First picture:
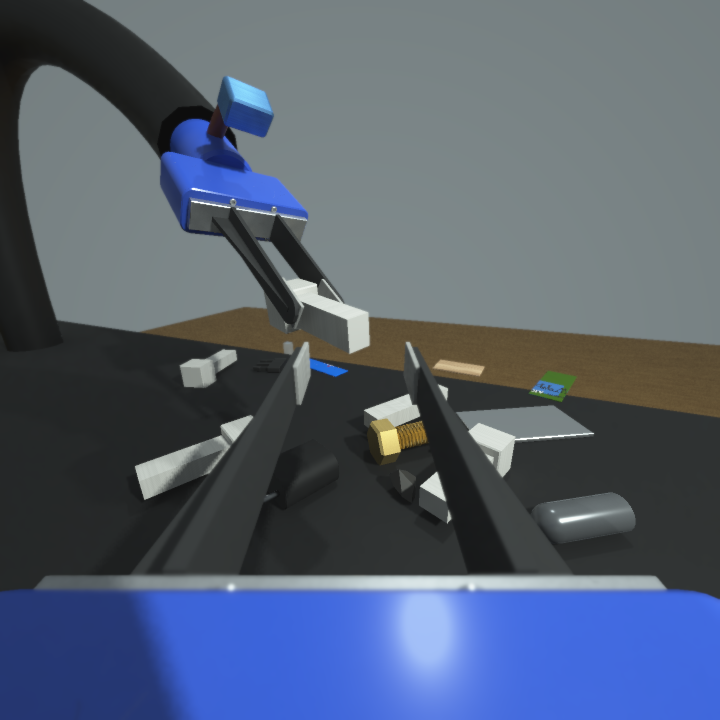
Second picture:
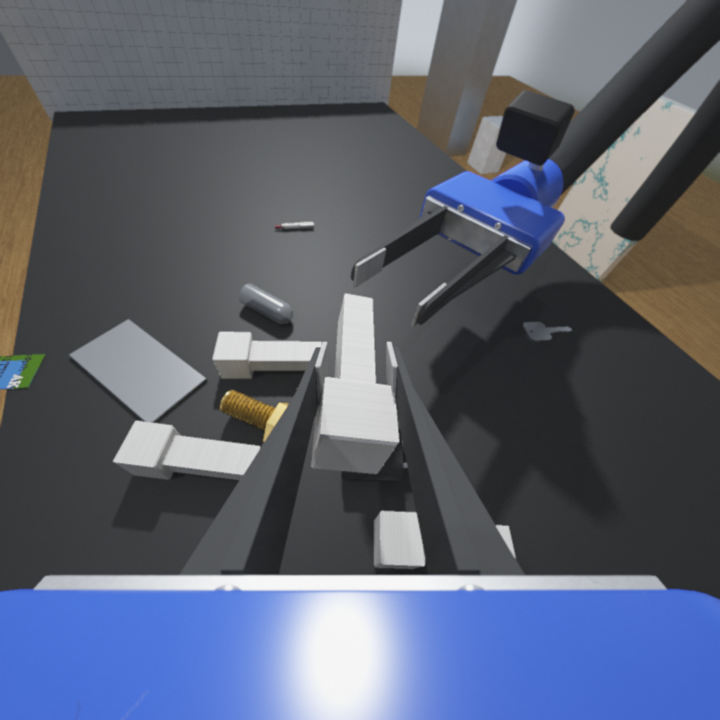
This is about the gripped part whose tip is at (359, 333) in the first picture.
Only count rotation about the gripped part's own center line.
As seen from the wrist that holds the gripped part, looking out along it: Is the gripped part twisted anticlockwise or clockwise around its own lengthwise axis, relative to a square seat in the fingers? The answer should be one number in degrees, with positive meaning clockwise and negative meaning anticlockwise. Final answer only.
13
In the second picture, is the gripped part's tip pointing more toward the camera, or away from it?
away
